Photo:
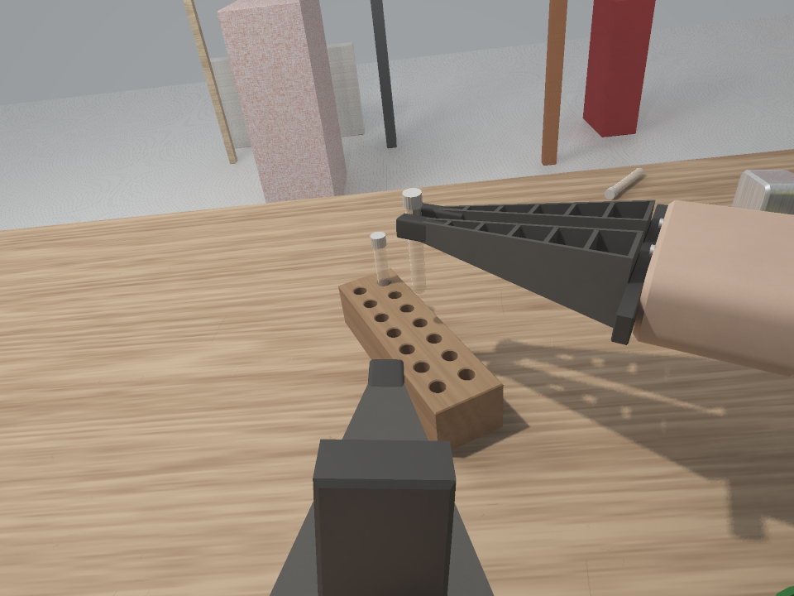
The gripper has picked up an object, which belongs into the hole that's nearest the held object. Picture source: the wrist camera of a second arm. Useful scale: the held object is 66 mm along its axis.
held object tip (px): (419,292)
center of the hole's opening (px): (420,322)
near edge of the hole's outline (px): (420,326)
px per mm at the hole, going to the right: 1.6
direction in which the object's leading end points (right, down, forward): [0.09, 0.78, 0.62]
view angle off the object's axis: 51.7 deg
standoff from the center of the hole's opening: 22 mm
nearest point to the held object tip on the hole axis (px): (417,292)
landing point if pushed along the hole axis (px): (422,321)

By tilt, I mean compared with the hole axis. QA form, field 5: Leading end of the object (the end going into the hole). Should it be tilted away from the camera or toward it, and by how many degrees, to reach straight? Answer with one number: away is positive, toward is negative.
-4.0°

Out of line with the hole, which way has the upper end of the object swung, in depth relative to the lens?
Toward the lens

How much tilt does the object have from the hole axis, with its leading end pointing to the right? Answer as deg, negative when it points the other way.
-0.7

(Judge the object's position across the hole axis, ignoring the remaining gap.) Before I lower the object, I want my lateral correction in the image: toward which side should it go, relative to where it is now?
The left.

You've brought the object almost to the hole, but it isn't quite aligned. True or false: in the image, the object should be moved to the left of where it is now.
True
